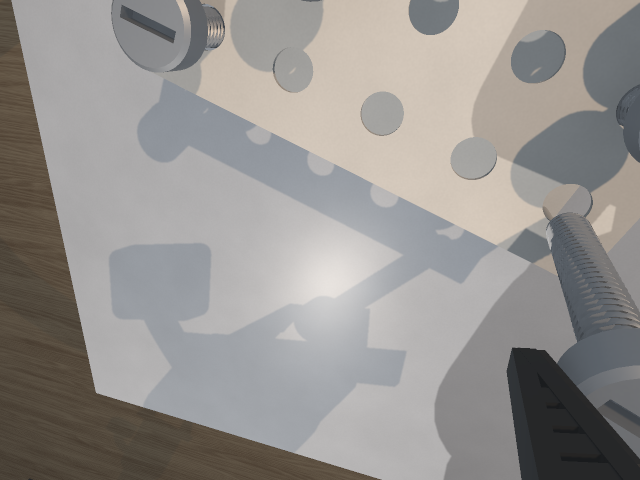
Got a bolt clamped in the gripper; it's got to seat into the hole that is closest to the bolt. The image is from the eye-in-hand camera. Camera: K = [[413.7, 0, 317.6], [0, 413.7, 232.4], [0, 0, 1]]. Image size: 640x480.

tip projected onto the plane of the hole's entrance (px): (564, 225)
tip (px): (567, 230)
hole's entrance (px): (567, 205)
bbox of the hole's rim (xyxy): [542, 183, 592, 225]
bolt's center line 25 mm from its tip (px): (584, 270)
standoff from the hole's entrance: 3.6 mm

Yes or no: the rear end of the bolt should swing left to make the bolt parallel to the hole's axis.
no

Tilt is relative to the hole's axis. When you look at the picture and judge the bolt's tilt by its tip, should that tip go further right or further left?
The tip should go further left.

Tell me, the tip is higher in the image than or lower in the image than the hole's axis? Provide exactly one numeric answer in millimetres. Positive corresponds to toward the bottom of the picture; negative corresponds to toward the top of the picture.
6.5

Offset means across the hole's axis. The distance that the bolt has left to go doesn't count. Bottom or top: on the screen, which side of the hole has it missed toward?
bottom
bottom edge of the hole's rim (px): (561, 225)
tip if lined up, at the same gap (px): (570, 209)
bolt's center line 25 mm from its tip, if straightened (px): (595, 271)
